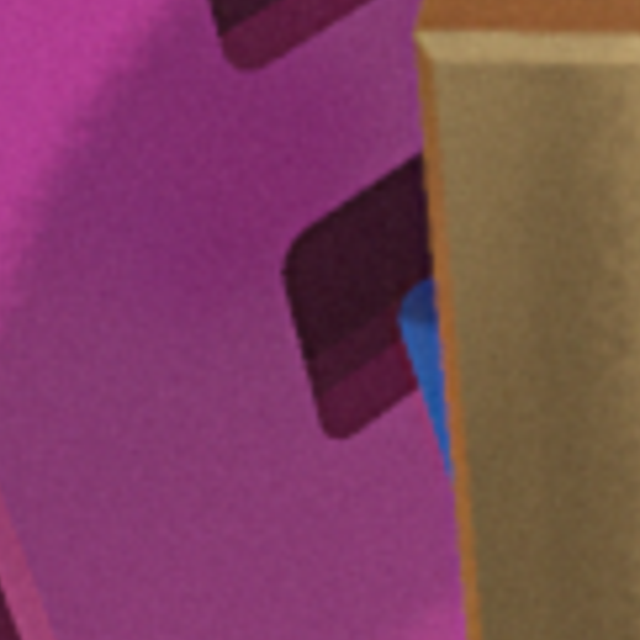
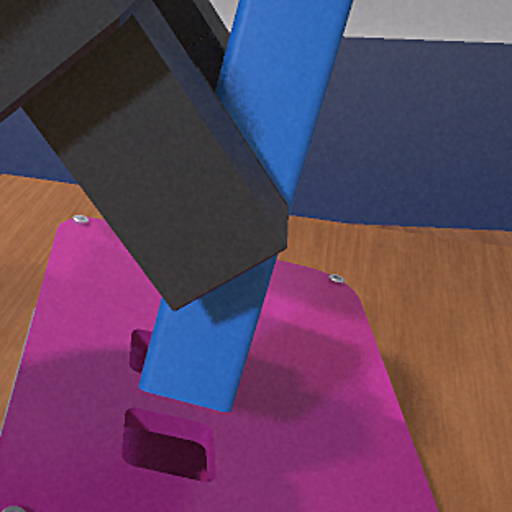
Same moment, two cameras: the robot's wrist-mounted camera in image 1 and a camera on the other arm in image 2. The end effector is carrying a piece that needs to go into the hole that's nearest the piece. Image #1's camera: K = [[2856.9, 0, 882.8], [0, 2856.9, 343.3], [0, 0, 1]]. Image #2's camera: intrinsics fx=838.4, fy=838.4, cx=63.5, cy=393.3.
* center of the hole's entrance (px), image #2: (169,443)
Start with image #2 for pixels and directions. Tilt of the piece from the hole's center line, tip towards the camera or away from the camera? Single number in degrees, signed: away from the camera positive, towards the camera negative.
-19
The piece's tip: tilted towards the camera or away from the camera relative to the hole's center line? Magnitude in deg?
19° towards
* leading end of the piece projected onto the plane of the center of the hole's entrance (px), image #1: (397,287)
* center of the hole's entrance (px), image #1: (403,283)
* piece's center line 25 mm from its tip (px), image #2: (224,250)
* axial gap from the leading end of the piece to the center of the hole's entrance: 12 mm
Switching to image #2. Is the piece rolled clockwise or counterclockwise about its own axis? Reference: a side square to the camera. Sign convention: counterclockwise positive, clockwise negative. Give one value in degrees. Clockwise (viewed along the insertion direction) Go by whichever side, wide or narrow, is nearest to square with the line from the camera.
3
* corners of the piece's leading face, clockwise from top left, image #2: (144,367), (229,389), (231,414), (137,389)
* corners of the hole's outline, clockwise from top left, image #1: (273,248), (479,110), (519,315), (328,455)
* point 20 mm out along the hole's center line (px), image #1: (622,407)
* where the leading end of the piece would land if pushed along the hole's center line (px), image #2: (166,442)
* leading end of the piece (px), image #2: (185,389)
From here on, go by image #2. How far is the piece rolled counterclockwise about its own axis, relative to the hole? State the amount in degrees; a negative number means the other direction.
-7
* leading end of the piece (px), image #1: (530,362)
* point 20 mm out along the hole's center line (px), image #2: (200,355)
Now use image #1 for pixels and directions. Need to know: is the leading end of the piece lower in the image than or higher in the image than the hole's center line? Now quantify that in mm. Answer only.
0 mm
